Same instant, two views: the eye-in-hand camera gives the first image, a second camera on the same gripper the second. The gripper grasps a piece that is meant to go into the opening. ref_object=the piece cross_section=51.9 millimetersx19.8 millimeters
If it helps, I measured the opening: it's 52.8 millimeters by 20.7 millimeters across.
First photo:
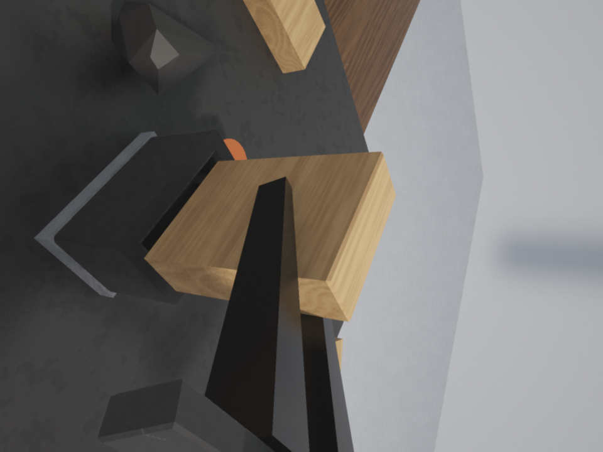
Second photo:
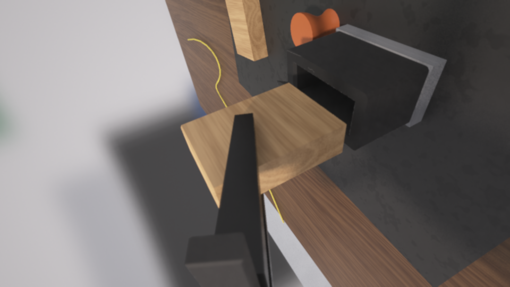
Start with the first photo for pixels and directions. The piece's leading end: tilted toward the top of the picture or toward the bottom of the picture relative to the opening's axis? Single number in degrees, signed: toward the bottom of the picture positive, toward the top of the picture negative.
0
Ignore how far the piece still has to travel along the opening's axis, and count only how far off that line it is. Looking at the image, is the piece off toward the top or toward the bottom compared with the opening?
It's off toward the bottom of the image.
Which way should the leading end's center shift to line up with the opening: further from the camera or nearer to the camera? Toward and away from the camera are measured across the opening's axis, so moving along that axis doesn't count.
Further
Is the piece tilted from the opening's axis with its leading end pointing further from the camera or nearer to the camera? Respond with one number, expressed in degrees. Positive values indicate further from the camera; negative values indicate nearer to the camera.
0
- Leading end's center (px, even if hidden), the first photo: (196, 222)
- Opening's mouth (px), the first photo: (196, 213)
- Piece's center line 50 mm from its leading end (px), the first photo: (303, 228)
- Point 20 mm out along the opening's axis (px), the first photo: (231, 214)
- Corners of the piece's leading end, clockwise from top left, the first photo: (216, 164), (236, 195), (174, 287), (145, 257)
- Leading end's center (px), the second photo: (314, 114)
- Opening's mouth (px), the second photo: (318, 96)
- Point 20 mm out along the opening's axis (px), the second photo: (291, 108)
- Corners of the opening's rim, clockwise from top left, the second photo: (294, 65), (352, 102), (347, 132), (294, 92)
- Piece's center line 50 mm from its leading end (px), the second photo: (239, 148)
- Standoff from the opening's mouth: 9.8 mm
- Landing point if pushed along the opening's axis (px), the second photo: (327, 108)
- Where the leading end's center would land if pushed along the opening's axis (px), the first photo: (179, 221)
